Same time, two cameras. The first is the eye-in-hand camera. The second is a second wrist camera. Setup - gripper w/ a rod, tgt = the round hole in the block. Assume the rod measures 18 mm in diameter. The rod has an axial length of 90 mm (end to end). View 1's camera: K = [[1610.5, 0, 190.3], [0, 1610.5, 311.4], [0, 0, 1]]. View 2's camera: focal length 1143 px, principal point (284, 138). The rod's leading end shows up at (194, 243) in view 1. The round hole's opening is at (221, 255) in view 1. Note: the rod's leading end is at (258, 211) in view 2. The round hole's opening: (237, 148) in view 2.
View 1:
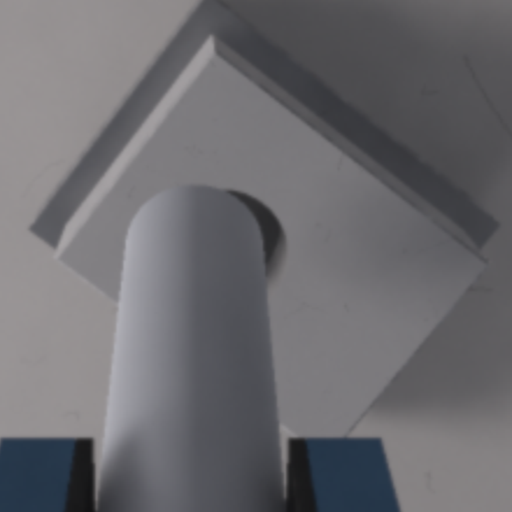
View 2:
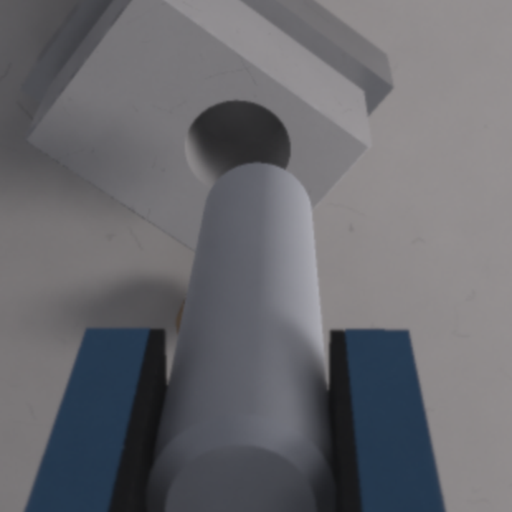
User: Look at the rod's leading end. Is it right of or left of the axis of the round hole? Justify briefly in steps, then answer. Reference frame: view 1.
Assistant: Leading end at (194, 243), round hole at (221, 255)
Gap along the axis ≈ 14.3 mm
Pushed straight in, it lands at (194, 222)
Its miss has a component of 27.7 px left
Scale that way ≈ 7.07 px/mm
Offset = 27.7 / 7.07 = 3.9 mm
Final answer: left
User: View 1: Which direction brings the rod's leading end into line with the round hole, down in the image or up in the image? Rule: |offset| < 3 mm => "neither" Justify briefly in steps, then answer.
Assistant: Leading end at (194, 243), round hole at (221, 255)
Gap along the axis ≈ 14.3 mm
Pushed straight in, it lands at (194, 222)
Its miss has a component of 32.7 px up in the image
Scale that way ≈ 6.94 px/mm
Offset = 32.7 / 6.94 = 4.7 mm
Final answer: down
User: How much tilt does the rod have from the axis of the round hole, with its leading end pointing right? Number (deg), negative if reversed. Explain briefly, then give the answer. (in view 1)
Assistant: Leading end at (194, 243)
50 mm back along its center line: (192, 427)
If it were straight, that would be at (195, 342)
The difference has a component of 3.0 px left
At about 9.68 px/mm, that's 3.0 / 9.68 = 0.3 mm
Its rear end leans asin(0.3 / 50) = 0° that way
Final answer: 0
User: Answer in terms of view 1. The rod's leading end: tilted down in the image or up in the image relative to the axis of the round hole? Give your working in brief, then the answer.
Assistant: Leading end at (194, 243)
50 mm back along its center line: (192, 427)
If it were straight, that would be at (195, 342)
The difference has a component of 87.1 px down in the image
At about 9.28 px/mm, that's 87.1 / 9.28 = 9.4 mm
Its rear end leans asin(9.4 / 50) = 11° that way, so its leading end points up in the image
Final answer: up
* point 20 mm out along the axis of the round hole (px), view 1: (224, 287)
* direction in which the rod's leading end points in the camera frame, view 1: [0.01, -0.42, 0.91]
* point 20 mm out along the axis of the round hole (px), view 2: (233, 202)
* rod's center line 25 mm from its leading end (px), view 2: (255, 263)
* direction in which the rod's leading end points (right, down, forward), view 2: [0.00, -0.25, 0.97]
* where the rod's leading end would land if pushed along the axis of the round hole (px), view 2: (260, 172)
